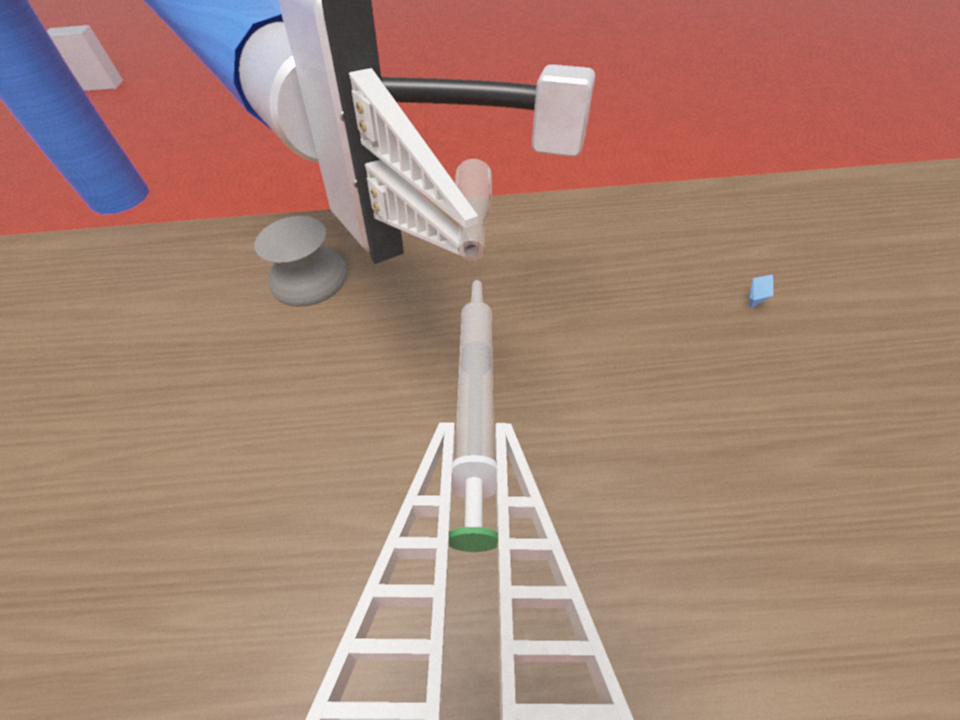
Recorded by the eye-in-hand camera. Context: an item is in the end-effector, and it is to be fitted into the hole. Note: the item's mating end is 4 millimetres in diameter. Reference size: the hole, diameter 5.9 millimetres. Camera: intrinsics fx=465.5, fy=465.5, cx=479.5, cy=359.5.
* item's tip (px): [477, 284]
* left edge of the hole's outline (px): [463, 250]
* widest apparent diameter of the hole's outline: 15 px
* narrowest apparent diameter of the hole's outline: 13 px
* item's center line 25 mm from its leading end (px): [476, 335]
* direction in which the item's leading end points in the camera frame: [0.01, -0.75, 0.66]
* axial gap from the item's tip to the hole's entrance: 23 mm
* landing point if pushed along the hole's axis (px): [477, 244]
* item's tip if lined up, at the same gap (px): [470, 290]
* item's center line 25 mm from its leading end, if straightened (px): [476, 335]

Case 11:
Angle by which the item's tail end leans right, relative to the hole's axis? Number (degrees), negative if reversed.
0

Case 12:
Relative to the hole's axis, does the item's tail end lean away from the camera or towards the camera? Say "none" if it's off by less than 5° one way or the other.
none

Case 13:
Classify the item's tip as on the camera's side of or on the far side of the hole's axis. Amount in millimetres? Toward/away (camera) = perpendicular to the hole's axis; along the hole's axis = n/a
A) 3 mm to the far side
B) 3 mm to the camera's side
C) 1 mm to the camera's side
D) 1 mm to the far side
B

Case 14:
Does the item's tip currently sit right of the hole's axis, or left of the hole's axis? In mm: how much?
2 mm right
